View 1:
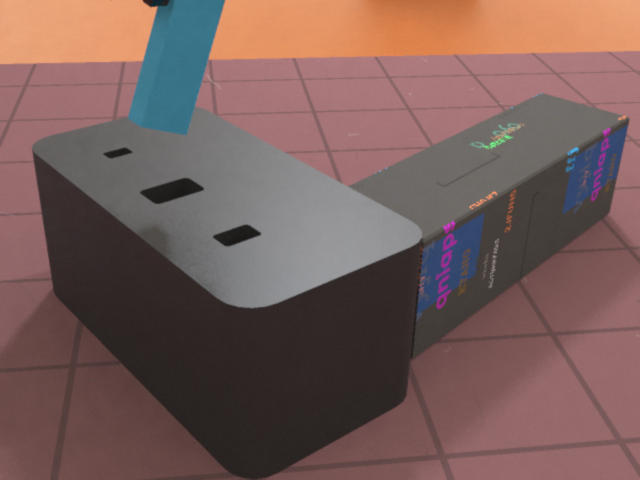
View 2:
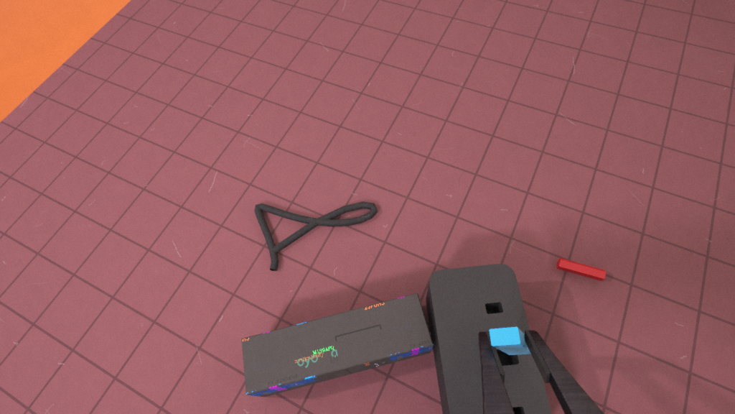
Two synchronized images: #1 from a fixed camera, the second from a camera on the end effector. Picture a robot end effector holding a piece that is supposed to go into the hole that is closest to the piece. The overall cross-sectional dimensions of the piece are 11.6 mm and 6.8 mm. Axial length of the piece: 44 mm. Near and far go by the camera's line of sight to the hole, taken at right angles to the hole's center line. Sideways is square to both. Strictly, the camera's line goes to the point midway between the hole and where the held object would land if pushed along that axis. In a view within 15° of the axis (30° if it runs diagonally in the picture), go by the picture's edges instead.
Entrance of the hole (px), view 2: (505, 356)
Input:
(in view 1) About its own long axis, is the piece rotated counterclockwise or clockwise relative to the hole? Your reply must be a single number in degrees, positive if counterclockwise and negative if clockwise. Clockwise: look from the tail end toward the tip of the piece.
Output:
-4
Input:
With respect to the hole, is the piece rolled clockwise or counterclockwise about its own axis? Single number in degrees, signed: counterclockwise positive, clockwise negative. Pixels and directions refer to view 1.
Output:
-4
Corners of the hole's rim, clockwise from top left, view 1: (137, 191), (187, 176), (206, 189), (156, 205)
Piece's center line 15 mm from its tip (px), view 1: (175, 59)
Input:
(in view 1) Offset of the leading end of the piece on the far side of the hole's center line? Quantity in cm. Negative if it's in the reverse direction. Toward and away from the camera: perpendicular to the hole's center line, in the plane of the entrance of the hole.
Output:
-0.37
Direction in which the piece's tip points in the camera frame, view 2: [0.44, 0.38, 0.81]
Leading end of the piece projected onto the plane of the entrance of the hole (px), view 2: (511, 352)
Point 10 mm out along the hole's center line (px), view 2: (509, 354)
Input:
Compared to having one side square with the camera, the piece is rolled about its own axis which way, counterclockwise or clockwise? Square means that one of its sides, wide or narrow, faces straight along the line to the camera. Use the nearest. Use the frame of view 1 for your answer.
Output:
Counterclockwise
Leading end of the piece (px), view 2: (519, 347)
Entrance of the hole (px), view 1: (172, 190)
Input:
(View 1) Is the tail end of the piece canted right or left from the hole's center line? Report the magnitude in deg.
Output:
19 degrees right
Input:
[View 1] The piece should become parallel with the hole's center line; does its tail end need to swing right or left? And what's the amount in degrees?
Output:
19 degrees left
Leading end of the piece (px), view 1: (157, 126)
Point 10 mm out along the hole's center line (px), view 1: (169, 150)
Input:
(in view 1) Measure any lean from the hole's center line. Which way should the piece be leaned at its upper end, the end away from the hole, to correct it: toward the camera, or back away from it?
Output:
Toward the camera
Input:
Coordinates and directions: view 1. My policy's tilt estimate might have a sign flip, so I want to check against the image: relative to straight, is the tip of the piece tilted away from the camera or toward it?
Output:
The tip is tilted toward the camera.
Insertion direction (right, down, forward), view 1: [-0.02, 0.87, 0.49]
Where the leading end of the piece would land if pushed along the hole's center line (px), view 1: (162, 198)
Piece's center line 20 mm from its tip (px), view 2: (513, 342)
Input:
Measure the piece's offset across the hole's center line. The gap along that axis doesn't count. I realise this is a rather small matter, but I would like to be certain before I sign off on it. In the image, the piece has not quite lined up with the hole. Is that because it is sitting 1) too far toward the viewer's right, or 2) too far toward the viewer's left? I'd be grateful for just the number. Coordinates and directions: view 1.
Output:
2
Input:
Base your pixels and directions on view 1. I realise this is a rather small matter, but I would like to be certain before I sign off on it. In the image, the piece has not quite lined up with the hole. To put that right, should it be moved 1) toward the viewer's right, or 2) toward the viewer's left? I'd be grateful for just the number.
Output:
1
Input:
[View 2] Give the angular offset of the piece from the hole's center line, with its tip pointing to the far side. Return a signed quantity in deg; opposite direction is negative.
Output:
20
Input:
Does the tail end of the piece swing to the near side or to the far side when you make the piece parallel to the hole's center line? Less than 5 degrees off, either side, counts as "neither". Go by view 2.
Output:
Far side
